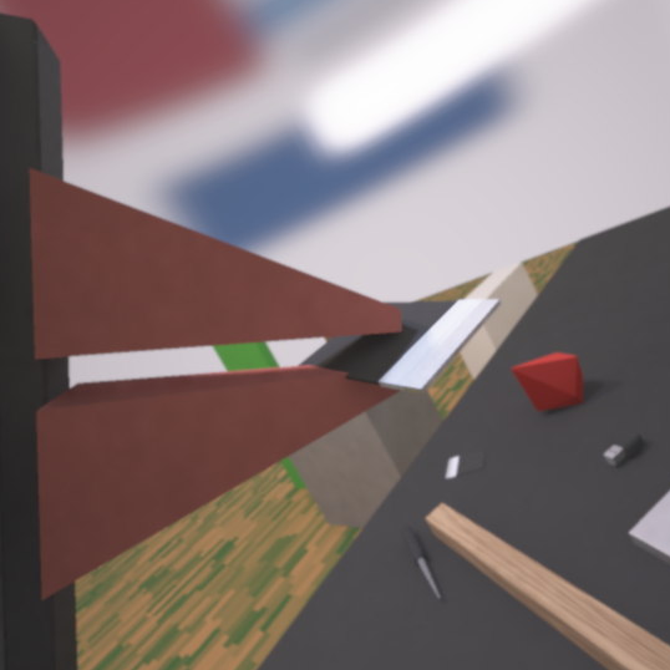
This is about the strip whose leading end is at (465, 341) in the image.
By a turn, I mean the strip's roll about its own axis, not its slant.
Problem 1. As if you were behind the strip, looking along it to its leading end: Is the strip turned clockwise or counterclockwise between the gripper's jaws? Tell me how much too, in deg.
clockwise, 29°
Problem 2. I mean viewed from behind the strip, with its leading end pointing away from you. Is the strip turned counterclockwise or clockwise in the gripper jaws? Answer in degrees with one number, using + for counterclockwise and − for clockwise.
-29
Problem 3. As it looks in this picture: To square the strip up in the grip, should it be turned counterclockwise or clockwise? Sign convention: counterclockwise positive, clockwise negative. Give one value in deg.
-29
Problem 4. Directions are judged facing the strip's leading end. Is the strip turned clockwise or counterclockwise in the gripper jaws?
counterclockwise
